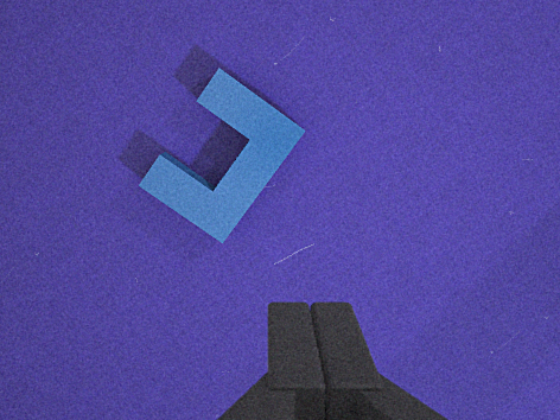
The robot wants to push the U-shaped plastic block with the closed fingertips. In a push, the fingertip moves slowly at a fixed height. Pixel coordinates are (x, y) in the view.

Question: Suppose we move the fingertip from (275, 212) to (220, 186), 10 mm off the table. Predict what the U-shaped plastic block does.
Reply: It slides, and turns clockwise by about 25° (seen from above).
